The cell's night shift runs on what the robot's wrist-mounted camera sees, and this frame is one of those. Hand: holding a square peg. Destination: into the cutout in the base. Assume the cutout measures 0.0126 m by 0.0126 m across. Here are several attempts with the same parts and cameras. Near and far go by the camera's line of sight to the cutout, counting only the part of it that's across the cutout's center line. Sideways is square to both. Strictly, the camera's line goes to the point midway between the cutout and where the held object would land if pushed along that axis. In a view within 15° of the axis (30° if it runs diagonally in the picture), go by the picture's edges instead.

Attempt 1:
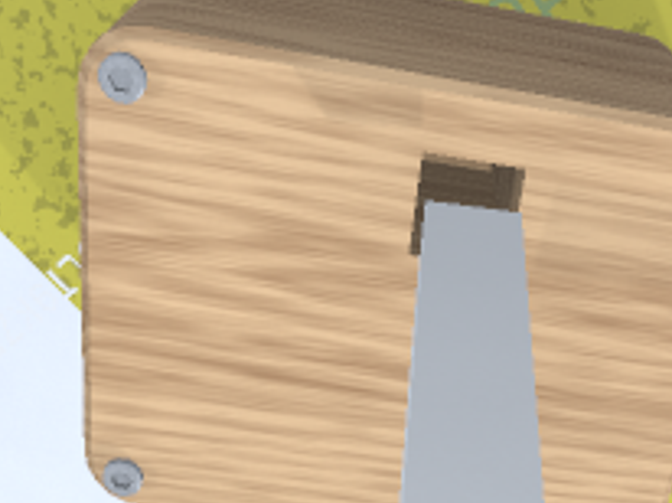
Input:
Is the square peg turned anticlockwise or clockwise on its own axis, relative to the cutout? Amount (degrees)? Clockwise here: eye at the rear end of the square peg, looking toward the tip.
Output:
anticlockwise, 2 degrees
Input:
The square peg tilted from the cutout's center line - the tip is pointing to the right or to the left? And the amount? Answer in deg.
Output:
right, 3 degrees
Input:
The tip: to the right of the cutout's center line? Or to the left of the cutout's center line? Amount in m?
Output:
left, 0.0003 m
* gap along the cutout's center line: 0.0099 m

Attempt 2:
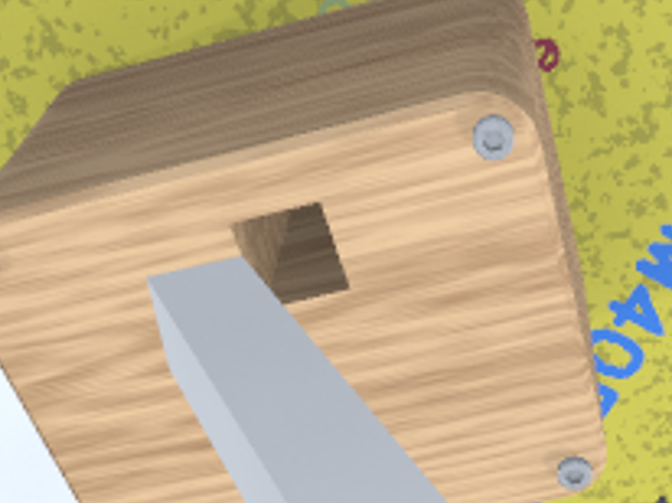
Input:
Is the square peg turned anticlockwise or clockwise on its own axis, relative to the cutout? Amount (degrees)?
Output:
clockwise, 10 degrees
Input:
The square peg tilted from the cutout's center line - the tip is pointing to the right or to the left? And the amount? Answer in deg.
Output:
left, 20 degrees
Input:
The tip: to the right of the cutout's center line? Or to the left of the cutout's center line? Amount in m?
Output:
left, 0.0078 m
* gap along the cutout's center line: 0.0254 m

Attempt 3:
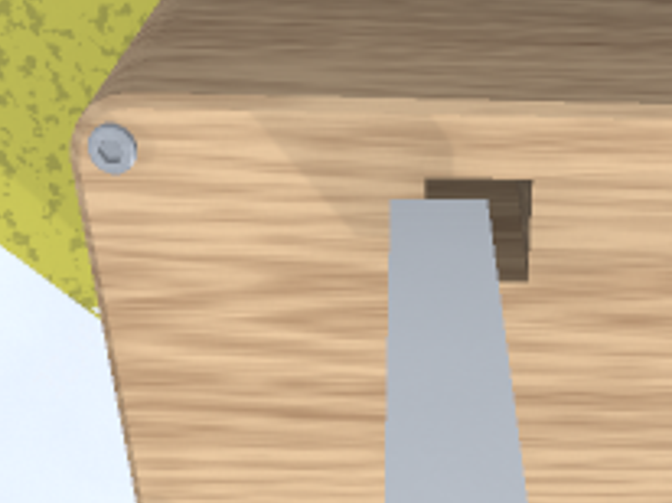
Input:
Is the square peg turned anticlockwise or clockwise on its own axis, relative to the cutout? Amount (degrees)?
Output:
0 degrees
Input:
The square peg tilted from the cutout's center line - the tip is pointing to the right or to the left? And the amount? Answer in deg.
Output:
left, 2 degrees
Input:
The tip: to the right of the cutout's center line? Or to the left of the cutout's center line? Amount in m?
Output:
left, 0.0045 m
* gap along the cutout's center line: 0.0032 m

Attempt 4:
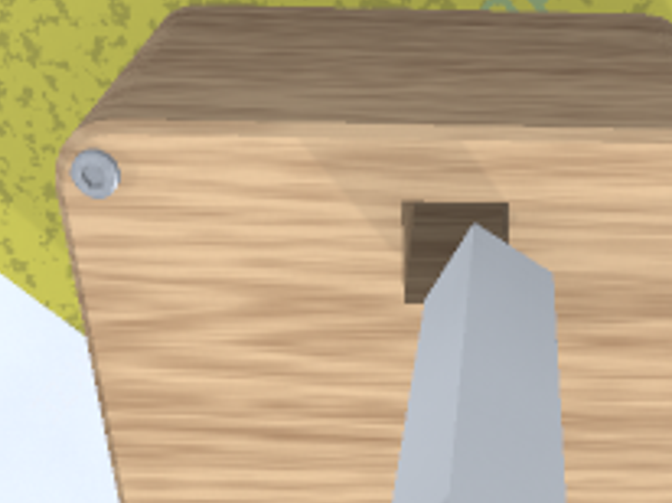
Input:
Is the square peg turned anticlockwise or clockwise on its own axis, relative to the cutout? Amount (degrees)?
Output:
clockwise, 32 degrees
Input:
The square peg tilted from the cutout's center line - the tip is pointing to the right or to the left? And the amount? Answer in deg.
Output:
right, 2 degrees
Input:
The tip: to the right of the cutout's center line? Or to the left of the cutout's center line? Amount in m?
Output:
right, 0.0040 m
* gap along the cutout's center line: 0.0032 m

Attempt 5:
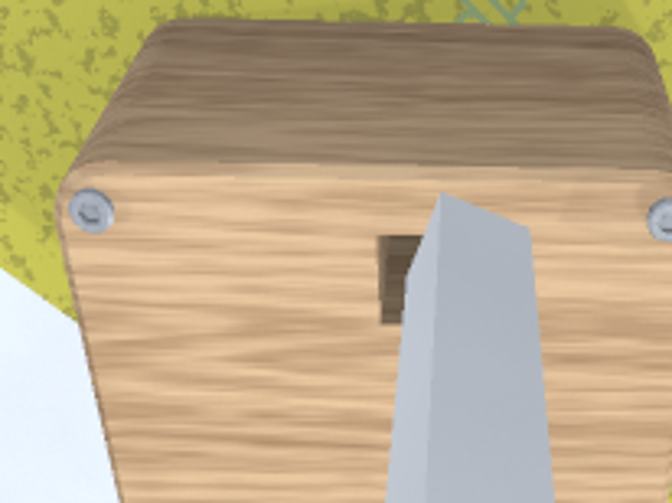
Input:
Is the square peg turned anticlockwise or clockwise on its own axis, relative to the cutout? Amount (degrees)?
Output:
clockwise, 22 degrees
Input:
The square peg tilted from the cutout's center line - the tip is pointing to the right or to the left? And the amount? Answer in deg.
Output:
0 degrees
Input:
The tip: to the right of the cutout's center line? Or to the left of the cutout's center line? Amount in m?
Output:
right, 0.0049 m
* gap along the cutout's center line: 0.0115 m

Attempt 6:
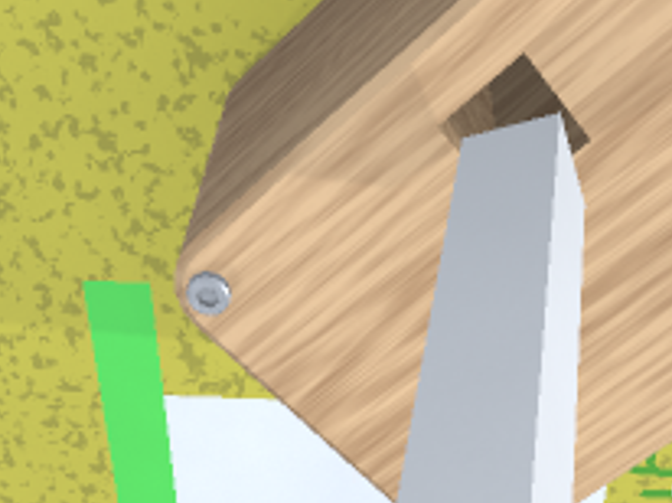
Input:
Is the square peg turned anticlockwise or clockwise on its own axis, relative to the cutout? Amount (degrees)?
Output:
clockwise, 22 degrees
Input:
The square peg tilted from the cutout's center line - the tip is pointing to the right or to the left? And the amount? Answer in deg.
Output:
right, 8 degrees
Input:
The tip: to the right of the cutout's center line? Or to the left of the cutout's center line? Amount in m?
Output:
right, 0.0004 m
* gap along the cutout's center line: 0.0068 m

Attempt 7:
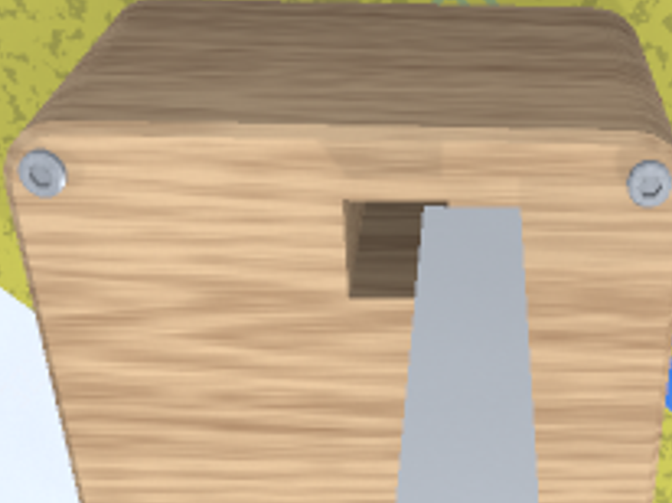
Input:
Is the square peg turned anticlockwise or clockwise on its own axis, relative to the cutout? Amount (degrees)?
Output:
0 degrees
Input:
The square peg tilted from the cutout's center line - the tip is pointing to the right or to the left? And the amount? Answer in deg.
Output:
0 degrees
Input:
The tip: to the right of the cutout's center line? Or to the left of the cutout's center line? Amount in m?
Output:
right, 0.0090 m
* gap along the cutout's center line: 0.0071 m

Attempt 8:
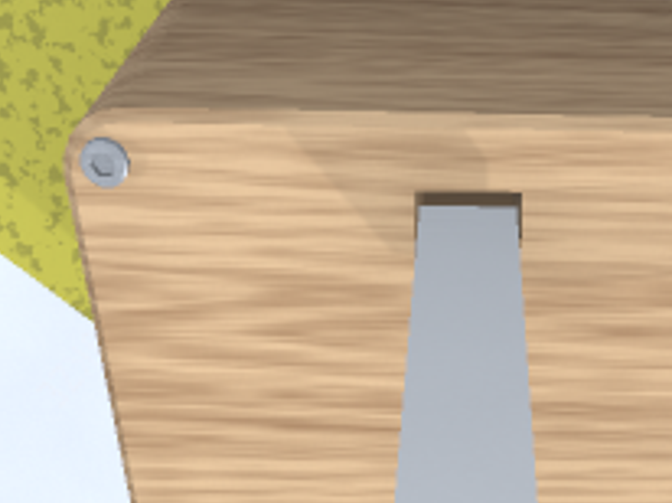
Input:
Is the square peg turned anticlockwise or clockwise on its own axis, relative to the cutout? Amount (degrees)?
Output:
0 degrees
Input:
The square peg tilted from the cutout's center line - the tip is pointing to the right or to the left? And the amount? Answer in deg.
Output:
0 degrees
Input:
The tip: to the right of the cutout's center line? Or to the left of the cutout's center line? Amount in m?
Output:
0.0000 m
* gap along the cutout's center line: 0.0026 m
